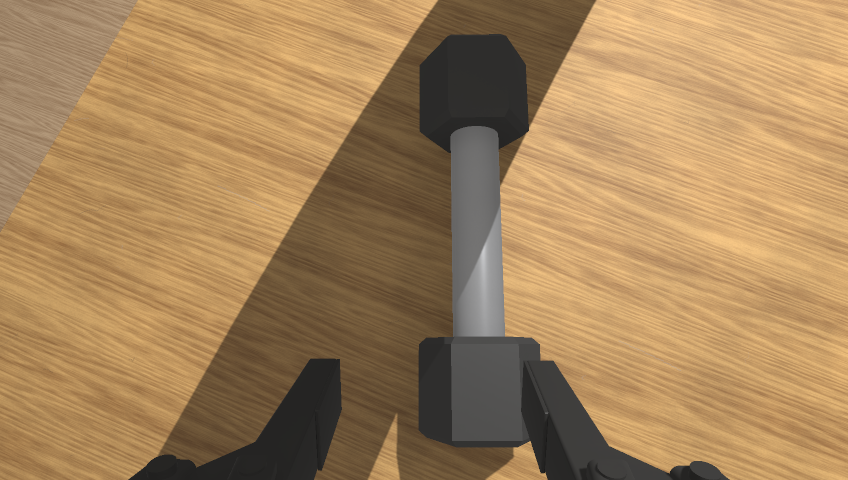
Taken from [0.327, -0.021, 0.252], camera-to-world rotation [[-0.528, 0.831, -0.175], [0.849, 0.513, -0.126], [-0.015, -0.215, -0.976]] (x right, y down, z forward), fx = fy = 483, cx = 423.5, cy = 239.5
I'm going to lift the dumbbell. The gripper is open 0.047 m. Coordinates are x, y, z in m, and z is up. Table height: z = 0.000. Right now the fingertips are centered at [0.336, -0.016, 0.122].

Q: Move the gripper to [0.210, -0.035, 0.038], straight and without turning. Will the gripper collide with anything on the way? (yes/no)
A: yes

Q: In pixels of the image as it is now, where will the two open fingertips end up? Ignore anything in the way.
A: [484, 118] and [582, 118]

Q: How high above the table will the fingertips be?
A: 0.038 m

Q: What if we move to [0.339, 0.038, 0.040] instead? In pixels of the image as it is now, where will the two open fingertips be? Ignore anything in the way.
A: [480, 447] and [596, 449]

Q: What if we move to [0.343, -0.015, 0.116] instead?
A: [332, 408] and [508, 410]

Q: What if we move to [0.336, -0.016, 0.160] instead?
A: [302, 401] and [560, 404]

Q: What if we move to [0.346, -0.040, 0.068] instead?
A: [298, 363] and [425, 364]

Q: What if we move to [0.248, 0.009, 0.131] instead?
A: [595, 150] and [773, 150]

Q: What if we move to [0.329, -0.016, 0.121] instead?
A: [356, 361] and [534, 362]

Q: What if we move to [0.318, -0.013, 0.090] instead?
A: [396, 335] and [538, 336]
